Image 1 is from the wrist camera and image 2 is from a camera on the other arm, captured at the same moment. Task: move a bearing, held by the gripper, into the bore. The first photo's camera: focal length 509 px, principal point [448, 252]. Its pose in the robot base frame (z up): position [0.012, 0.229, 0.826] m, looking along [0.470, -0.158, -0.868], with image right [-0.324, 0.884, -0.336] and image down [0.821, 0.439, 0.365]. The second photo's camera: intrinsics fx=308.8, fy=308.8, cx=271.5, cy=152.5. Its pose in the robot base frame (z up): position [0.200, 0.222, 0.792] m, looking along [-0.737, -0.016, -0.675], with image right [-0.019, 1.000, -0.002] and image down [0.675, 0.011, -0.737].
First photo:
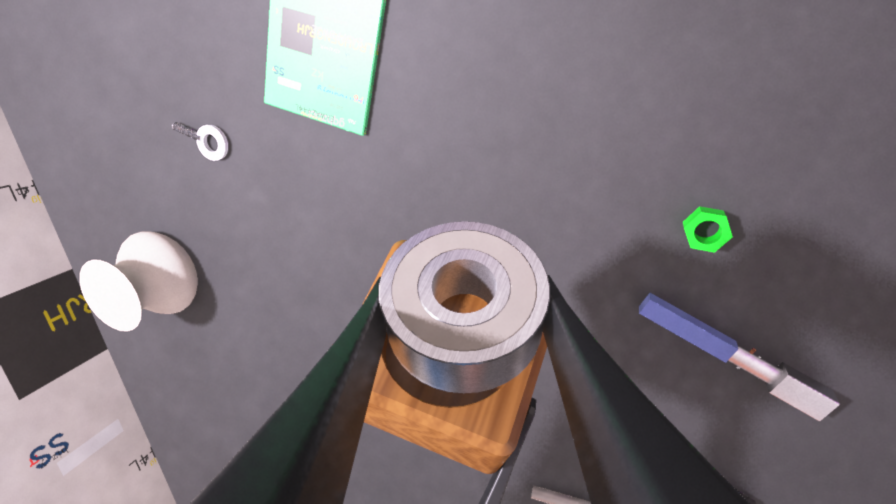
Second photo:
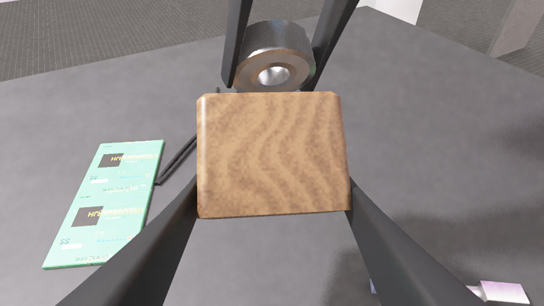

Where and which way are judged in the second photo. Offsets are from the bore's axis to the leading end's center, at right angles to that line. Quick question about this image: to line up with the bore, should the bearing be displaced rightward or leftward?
It should be displaced leftward.

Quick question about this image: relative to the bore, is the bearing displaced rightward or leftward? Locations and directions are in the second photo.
It's displaced rightward.

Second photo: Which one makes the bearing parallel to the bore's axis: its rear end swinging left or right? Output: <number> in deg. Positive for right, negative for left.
6

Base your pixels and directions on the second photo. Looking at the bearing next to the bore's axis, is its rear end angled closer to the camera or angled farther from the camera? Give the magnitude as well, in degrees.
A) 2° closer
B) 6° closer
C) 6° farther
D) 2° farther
C

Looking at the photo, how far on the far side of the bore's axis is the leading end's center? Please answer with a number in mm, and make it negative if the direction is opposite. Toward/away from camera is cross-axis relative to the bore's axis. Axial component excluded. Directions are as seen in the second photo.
0
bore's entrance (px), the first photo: [451, 334]
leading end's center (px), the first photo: [464, 318]
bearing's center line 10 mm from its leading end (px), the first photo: [464, 295]
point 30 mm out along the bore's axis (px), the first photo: [453, 285]
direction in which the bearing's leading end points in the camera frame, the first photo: [0.03, 0.61, 0.79]
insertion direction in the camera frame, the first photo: [-0.01, 0.49, 0.87]
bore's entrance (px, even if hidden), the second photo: [267, 112]
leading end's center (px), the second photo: [273, 76]
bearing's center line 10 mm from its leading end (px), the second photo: [270, 57]
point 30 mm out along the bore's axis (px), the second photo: [264, 48]
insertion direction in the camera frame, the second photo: [0.06, 0.98, -0.21]
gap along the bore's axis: 16 mm
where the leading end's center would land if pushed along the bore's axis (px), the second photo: [276, 112]
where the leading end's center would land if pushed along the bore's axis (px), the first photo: [462, 341]

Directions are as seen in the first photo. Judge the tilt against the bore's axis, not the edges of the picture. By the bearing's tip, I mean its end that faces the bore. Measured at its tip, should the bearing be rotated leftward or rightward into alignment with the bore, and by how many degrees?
Leftward, 3°

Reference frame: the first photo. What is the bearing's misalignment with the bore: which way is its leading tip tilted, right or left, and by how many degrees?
Right, 3 degrees
